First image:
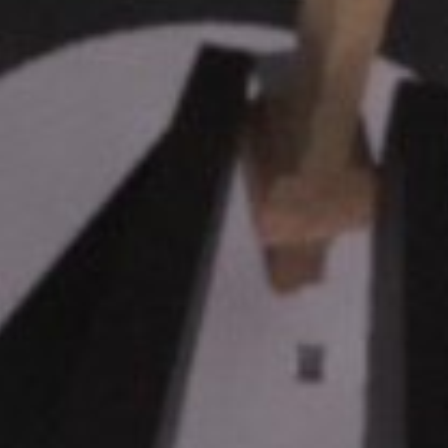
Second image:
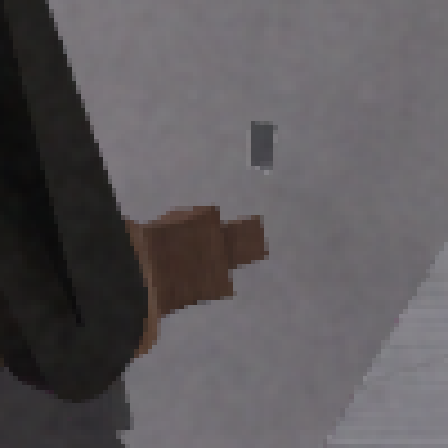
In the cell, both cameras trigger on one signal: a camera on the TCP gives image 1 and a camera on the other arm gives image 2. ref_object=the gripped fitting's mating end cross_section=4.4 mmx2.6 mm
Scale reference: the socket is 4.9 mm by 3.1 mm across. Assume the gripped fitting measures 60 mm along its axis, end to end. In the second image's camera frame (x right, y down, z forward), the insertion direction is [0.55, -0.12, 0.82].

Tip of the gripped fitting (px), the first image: (283, 279)
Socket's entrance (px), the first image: (309, 362)
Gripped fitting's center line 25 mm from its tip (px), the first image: (305, 177)
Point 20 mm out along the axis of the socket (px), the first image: (330, 297)
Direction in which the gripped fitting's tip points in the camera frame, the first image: [-0.16, 0.56, 0.81]
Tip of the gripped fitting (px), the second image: (255, 237)
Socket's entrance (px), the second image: (261, 146)
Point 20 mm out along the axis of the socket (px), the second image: (132, 179)
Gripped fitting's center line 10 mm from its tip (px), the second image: (191, 256)
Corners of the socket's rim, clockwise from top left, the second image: (250, 121), (273, 125), (273, 171), (250, 167)
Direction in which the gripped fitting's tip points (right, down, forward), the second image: [0.55, -0.12, 0.83]
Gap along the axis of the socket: 6.0 mm
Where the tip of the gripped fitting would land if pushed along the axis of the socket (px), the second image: (291, 225)
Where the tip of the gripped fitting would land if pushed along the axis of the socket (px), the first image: (279, 299)
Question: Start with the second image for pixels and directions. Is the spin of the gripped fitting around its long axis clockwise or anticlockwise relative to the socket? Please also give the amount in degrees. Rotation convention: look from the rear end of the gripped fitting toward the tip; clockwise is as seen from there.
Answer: Can't tell exactly from this view: somewhere between 6° clockwise and 22° anticlockwise. A closer look or another angle would help.
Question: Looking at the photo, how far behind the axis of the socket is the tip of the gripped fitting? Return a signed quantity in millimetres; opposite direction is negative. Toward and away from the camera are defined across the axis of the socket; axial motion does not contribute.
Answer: -1.0
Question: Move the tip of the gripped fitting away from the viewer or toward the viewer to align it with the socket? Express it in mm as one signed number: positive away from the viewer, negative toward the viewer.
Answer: +1.0
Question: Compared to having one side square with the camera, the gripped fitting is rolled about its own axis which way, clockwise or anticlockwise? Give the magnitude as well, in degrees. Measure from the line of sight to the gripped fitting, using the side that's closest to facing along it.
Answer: Can't tell exactly from this view: somewhere between 16° clockwise and 17° anticlockwise. A closer look or another angle would help.
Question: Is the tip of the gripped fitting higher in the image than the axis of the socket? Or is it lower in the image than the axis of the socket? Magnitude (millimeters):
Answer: 8.7 mm lower
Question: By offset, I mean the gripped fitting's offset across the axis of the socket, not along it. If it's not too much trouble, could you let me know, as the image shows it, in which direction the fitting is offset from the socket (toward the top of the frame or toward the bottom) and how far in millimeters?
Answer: Toward the bottom of the frame, 8.7 mm
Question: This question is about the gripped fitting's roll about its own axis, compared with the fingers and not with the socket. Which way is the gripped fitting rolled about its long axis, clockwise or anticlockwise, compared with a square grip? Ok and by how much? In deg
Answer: Hard to tell from this view: somewhere between 8° anticlockwise and 36° anticlockwise. I'd look again from closer, or from another side.
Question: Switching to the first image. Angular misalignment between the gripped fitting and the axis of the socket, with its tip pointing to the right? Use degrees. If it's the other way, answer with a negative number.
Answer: 0
